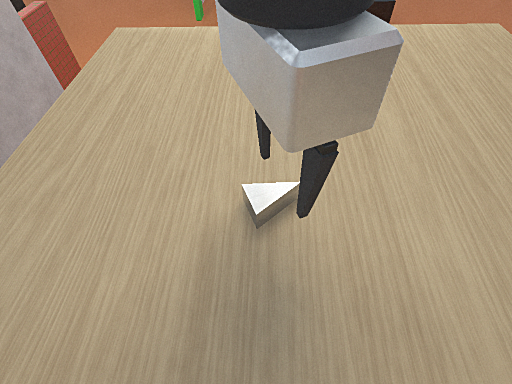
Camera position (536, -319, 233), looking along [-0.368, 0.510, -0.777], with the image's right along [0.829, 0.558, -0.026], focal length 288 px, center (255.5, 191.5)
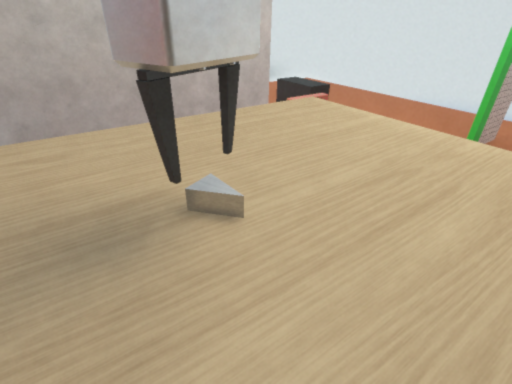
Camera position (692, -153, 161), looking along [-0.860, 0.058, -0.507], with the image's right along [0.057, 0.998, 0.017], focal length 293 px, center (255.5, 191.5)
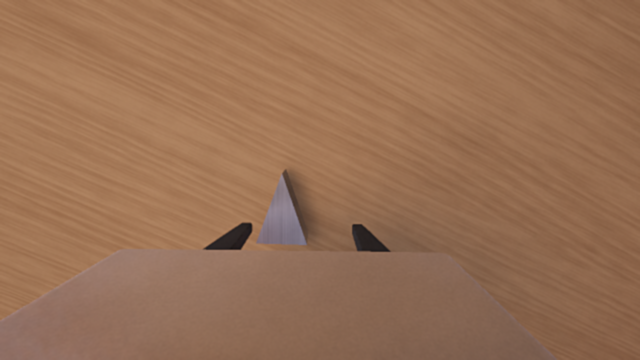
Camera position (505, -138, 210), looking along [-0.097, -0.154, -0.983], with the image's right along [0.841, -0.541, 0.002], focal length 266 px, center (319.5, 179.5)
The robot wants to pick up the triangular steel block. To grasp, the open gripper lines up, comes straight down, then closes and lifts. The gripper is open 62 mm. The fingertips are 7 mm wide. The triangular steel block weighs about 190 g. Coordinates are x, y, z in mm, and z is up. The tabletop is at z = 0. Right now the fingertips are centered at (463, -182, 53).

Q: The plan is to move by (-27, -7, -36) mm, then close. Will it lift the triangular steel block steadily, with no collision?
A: Yes.

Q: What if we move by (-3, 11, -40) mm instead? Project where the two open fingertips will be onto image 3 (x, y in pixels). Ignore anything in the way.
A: (253, 199) and (334, 200)
